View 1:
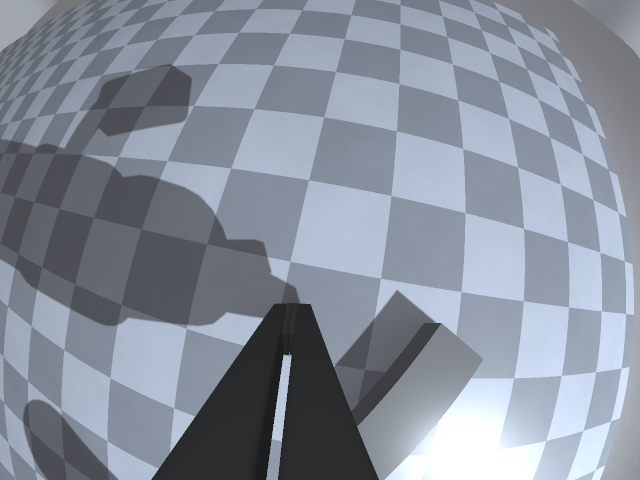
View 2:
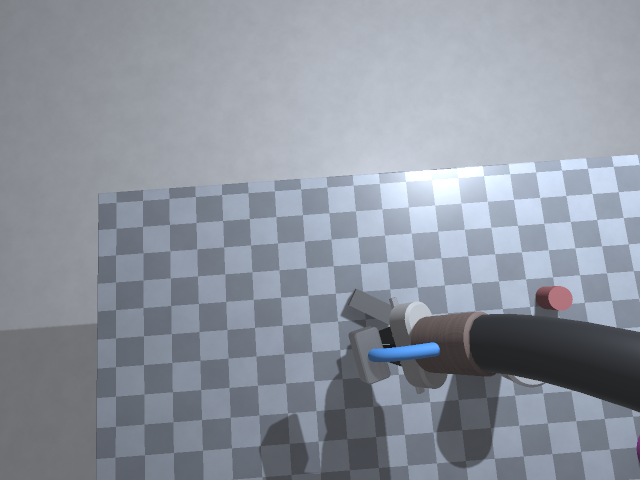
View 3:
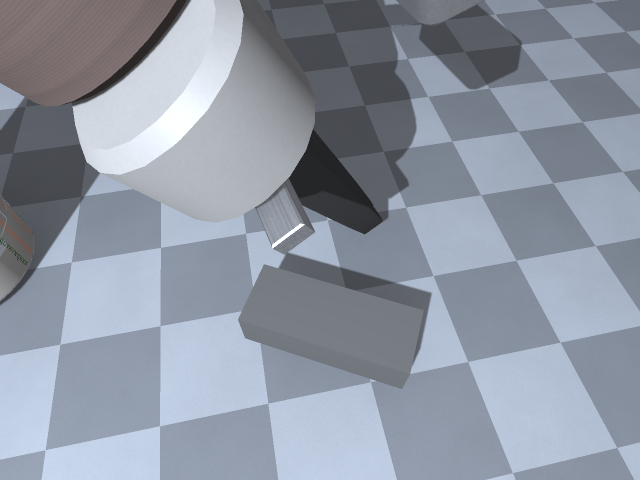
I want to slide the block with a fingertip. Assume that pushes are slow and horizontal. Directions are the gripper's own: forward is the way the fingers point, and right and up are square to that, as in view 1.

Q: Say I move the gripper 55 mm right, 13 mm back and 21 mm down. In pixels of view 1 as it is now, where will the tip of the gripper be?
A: [418, 364]

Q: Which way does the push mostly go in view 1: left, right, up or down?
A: right

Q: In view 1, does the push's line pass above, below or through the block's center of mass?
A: Above it

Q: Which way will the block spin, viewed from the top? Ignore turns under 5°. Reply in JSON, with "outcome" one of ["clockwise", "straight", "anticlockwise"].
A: {"outcome": "clockwise"}
